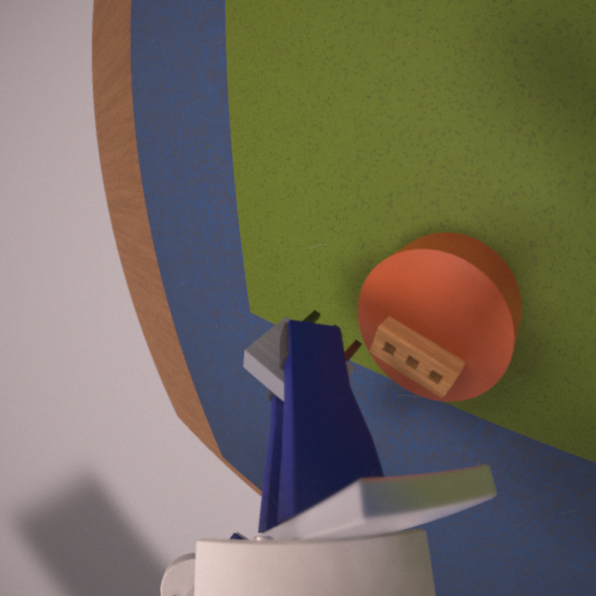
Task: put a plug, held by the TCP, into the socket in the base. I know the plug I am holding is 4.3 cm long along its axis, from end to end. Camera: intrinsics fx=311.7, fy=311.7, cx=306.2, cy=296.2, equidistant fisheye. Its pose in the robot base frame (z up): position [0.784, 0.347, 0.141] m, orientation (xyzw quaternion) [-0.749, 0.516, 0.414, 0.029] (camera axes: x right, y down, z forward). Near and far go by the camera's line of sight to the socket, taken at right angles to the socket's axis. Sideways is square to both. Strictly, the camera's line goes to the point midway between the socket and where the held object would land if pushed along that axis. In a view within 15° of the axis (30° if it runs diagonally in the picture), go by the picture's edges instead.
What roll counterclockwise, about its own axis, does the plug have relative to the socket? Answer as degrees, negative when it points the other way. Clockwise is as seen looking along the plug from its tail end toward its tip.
-9.0
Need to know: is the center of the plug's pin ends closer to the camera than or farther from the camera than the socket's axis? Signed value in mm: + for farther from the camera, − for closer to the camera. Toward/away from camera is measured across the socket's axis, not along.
+15.5
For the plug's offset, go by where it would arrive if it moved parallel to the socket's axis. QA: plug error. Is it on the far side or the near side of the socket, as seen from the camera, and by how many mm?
Far side, 15.5 mm
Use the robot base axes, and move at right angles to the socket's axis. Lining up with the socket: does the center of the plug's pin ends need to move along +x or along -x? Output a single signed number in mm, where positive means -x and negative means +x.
-3.6
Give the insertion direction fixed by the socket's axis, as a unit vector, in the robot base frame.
[0.00, 0.00, -1.00]
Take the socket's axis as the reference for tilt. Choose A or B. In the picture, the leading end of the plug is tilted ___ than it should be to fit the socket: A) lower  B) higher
B
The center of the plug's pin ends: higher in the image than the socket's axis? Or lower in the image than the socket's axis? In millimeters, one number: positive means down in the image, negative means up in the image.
-34.8
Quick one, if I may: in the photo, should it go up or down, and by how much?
Down, 34.8 mm
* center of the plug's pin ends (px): (337, 328)
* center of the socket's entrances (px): (411, 363)
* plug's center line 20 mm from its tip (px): (311, 354)
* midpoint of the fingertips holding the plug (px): (302, 352)
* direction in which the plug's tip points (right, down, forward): [0.60, -0.48, 0.64]
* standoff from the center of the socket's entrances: 2.7 mm
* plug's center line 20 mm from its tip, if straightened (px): (309, 349)
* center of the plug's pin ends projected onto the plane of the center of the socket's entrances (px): (340, 326)
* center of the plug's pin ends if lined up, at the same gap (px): (408, 367)
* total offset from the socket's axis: 38.1 mm
